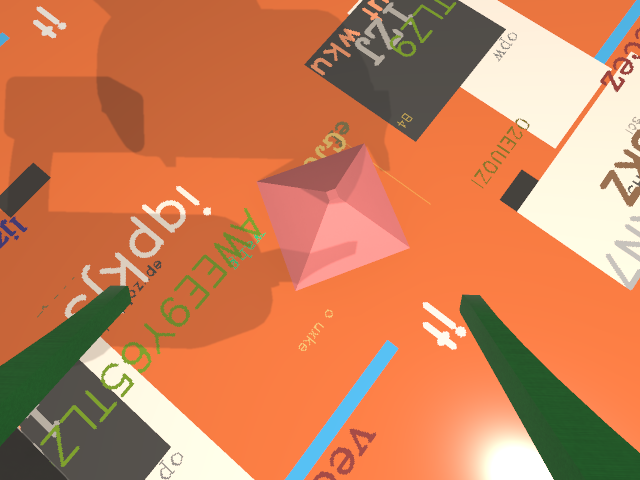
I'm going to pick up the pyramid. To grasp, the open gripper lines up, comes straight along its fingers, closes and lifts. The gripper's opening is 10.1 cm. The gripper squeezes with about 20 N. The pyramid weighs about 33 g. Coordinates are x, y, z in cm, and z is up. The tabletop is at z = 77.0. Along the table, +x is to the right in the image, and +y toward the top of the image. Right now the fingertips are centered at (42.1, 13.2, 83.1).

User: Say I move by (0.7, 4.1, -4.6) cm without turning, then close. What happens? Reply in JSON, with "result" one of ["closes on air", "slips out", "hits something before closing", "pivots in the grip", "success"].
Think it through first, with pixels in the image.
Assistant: Open fingertips: (208, 210) and (430, 214)
Their height above the table: 1.5 cm
Way in: clear.
The fingers overlap it by 1.0 cm from their tips.
They meet a corner or a slope.
That's too steep for friction to hold.
Answer: {"result": "slips out"}

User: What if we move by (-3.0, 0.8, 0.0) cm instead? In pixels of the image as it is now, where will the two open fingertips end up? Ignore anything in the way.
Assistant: (36, 267) and (359, 275)

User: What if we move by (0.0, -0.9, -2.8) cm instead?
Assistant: (167, 322) and (434, 329)
